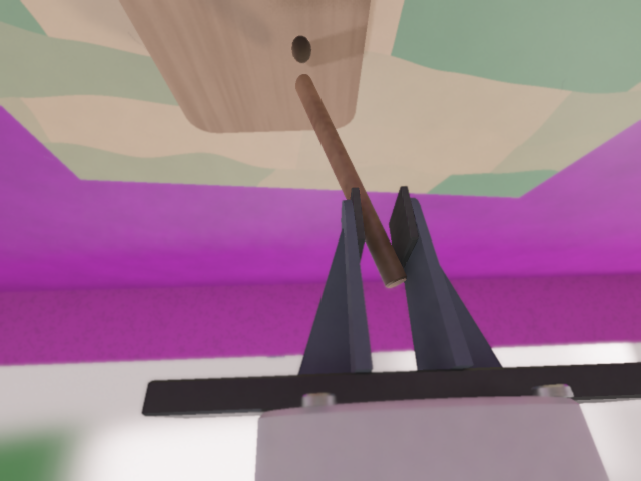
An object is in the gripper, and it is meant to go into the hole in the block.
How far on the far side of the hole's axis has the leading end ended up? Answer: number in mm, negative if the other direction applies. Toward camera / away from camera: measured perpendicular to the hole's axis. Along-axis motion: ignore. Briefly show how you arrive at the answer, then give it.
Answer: Leading end at (303, 84), hole at (301, 50)
Gap along the axis ≈ 11.8 mm
Pushed straight in, it lands at (303, 59)
Its miss has a component of 9.3 px to the far side
Scale that way ≈ 2.52 px/mm
Offset = 9.3 / 2.52 = 3.7 mm
Final answer: 3.7

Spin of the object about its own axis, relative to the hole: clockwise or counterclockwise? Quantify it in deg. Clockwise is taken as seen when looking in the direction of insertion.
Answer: 5 degrees counterclockwise

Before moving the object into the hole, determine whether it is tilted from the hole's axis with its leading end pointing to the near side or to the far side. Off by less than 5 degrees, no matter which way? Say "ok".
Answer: ok

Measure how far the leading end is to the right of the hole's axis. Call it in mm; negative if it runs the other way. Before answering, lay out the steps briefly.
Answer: Leading end at (303, 84), hole at (301, 50)
Gap along the axis ≈ 11.8 mm
Pushed straight in, it lands at (303, 59)
Its miss has a component of 1.5 px right
Scale that way ≈ 2.84 px/mm
Offset = 1.5 / 2.84 = 0.5 mm
Final answer: 0.5

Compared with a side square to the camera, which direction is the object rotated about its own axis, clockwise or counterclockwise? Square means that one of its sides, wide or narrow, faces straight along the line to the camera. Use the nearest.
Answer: clockwise

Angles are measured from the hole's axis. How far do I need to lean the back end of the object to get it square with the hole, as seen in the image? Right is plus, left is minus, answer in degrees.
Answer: -19°

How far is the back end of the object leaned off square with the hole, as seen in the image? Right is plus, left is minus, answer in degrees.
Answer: 19°

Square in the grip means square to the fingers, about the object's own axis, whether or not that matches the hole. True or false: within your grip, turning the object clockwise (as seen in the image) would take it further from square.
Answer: False
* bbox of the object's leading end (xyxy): [296, 74, 310, 95]
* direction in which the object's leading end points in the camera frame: [-0.35, -0.88, 0.33]
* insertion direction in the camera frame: [-0.03, -0.94, 0.34]
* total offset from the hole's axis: 3.7 mm
